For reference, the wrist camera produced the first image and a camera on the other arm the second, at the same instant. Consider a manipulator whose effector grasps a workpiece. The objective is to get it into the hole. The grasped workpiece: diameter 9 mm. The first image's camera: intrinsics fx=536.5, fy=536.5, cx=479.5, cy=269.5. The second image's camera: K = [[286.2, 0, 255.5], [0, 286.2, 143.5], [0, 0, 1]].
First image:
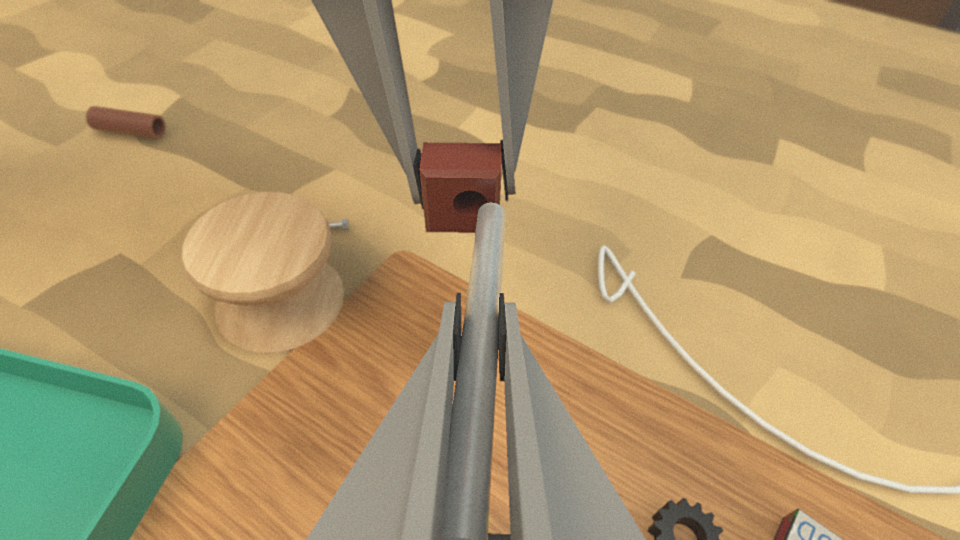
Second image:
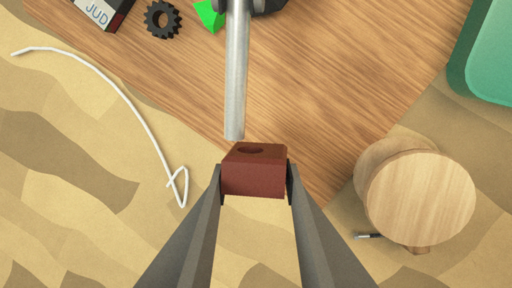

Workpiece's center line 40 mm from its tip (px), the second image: (237, 37)
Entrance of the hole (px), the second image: (250, 149)
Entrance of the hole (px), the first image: (470, 203)
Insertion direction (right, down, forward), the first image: [0.01, -0.75, 0.66]
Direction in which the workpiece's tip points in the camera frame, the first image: [0.07, -0.61, 0.79]
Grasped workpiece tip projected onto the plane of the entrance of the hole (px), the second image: (234, 149)
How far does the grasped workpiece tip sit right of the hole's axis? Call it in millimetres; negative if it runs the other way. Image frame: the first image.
7.0
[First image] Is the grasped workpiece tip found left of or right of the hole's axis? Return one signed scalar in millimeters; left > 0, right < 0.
-7.0
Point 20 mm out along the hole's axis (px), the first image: (468, 248)
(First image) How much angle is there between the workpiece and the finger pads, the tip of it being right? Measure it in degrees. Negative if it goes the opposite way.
3
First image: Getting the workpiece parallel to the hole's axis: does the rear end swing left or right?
Right
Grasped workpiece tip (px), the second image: (234, 136)
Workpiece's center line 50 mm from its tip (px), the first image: (481, 321)
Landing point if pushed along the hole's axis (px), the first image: (491, 203)
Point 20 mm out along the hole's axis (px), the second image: (251, 103)
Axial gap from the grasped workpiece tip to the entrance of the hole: 5.5 mm
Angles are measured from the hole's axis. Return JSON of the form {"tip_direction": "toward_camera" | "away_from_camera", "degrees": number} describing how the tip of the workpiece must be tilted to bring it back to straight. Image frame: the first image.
{"tip_direction": "toward_camera", "degrees": 11}
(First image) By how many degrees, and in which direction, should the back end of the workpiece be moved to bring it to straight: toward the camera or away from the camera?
11°, away from the camera
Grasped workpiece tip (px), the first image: (491, 214)
